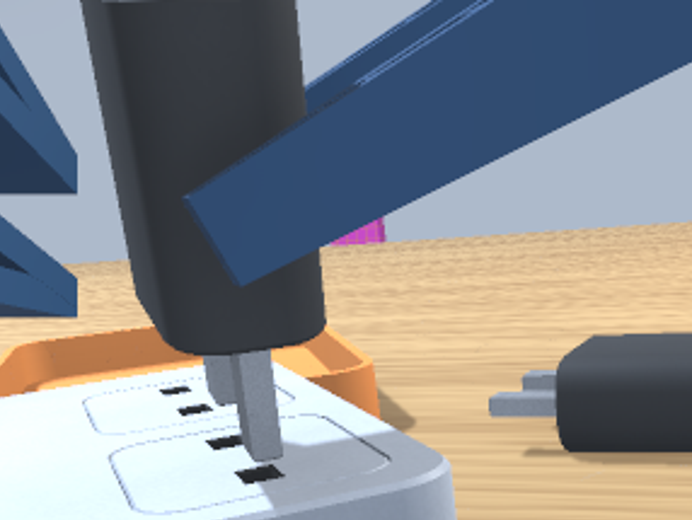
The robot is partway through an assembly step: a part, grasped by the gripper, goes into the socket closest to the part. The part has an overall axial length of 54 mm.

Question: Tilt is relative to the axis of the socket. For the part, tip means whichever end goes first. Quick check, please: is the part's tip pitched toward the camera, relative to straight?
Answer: No

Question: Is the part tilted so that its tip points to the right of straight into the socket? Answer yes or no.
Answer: no

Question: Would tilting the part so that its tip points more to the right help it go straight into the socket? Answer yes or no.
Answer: yes

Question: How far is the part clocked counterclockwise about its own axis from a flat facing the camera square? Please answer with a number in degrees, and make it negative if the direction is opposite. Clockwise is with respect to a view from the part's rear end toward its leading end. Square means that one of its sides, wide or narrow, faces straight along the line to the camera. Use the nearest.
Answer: 10

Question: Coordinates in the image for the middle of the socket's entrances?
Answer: [242, 457]

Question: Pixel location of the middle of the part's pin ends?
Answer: [243, 424]

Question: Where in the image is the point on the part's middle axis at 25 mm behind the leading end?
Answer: [217, 244]

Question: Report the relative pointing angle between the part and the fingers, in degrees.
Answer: 67°

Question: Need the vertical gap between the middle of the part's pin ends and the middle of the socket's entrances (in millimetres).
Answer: 5 mm

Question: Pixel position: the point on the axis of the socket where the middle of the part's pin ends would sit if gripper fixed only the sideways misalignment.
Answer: [236, 425]

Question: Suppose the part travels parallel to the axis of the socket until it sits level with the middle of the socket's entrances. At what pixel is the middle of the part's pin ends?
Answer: [249, 455]
